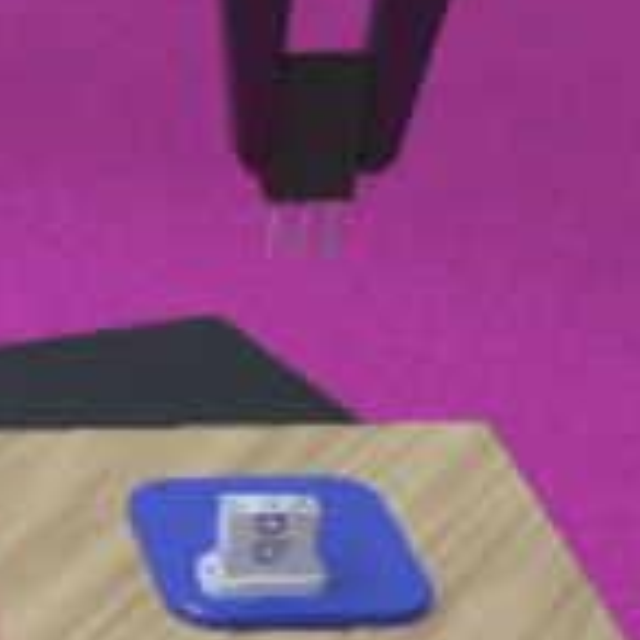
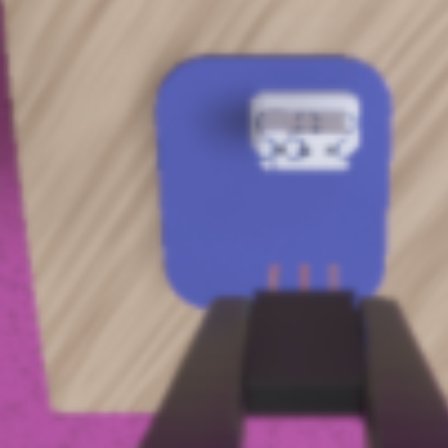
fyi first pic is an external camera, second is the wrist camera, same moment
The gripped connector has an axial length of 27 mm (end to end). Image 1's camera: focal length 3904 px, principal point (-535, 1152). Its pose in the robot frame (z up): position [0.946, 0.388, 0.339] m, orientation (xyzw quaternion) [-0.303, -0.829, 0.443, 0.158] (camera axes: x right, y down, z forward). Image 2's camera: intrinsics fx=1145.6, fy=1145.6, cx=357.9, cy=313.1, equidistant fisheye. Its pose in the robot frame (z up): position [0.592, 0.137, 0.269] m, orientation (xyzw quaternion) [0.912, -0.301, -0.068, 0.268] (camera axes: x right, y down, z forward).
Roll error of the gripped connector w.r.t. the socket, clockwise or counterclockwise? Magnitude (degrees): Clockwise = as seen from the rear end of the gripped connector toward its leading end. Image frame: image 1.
0.0 degrees
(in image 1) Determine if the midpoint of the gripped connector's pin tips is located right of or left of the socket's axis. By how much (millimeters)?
0 mm
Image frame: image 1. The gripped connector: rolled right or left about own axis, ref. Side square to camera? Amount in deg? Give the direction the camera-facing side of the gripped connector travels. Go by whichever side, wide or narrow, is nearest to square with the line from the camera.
Can't tell exactly from this view: somewhere between 0.0 degrees and 33.0 degrees right. A closer look or another angle would help.
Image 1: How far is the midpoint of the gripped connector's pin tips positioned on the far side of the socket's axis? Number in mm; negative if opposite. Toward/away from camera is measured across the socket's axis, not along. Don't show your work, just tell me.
0
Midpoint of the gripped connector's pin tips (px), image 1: (299, 261)
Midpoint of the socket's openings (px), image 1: (270, 503)
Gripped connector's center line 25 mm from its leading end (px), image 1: (320, 72)
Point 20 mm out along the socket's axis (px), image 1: (286, 364)
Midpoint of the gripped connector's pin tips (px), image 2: (304, 267)
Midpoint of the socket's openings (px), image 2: (305, 150)
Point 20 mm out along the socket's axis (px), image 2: (304, 212)
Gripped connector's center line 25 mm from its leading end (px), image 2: (304, 390)
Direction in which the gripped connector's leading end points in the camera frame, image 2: [-0.04, -0.53, 0.85]
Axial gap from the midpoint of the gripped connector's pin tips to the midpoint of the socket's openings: 34 mm
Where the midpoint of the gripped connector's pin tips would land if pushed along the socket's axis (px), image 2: (305, 150)
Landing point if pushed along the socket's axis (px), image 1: (270, 503)
